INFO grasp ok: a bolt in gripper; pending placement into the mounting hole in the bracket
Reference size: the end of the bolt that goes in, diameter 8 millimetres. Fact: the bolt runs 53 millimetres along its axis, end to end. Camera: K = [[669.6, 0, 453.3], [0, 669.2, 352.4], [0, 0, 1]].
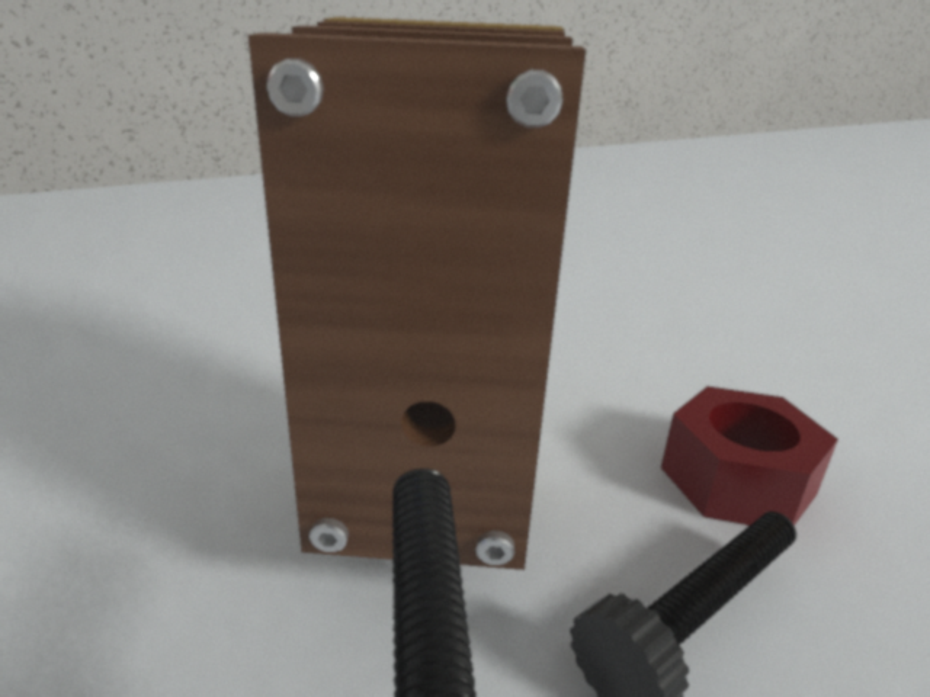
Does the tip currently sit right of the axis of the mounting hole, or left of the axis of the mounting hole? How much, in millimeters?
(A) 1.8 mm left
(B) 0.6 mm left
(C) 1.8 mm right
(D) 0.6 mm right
D
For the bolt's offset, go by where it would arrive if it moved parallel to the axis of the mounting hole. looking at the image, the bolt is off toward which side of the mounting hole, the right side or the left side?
the right side
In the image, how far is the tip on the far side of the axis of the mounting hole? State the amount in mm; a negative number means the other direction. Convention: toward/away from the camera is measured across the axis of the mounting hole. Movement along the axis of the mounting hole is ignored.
-0.5
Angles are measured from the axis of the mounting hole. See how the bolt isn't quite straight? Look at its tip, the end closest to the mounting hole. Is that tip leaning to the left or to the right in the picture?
Left
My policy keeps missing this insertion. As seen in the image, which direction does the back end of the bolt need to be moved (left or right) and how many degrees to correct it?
Left, 9 degrees
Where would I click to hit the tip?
[421, 489]
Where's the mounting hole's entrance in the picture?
[428, 424]
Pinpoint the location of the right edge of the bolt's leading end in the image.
[449, 491]
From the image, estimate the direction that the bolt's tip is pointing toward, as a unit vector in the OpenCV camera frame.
[-0.09, -0.48, 0.87]
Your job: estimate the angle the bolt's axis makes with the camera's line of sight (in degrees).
41 degrees
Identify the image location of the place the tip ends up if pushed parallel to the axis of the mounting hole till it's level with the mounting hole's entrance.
[432, 422]
